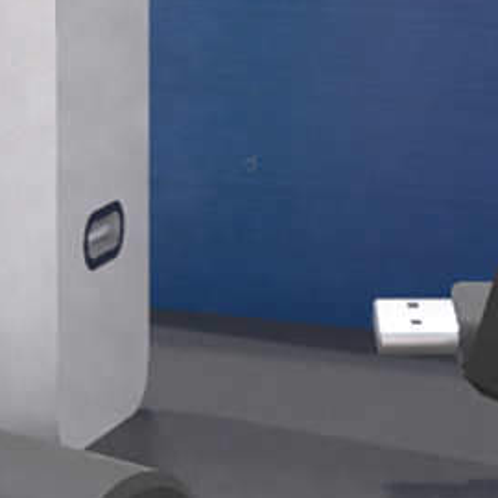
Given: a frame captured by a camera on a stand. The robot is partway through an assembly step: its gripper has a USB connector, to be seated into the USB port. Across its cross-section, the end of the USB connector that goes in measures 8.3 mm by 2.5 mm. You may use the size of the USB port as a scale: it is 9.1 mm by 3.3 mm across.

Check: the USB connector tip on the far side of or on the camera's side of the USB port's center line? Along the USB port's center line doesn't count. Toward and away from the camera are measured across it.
Camera's side
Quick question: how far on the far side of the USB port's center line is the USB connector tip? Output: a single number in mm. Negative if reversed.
-3.0
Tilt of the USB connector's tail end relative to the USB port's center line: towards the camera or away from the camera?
Away
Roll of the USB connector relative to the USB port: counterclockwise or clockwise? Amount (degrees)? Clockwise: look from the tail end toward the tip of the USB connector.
11° counterclockwise
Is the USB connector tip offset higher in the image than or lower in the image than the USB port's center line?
Lower
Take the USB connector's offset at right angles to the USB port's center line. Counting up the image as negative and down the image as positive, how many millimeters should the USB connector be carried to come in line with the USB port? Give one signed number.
-6.5 mm
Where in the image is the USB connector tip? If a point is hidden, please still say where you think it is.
(376, 327)
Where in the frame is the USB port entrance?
(104, 235)
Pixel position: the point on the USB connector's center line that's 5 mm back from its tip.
(433, 326)
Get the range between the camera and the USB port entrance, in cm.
31.1 cm
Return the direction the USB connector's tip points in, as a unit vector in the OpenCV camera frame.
[-0.99, 0.02, 0.15]
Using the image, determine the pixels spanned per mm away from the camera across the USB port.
3.5
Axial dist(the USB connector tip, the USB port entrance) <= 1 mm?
No
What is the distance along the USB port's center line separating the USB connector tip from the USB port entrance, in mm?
27.0
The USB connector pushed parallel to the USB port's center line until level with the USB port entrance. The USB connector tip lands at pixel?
(88, 304)
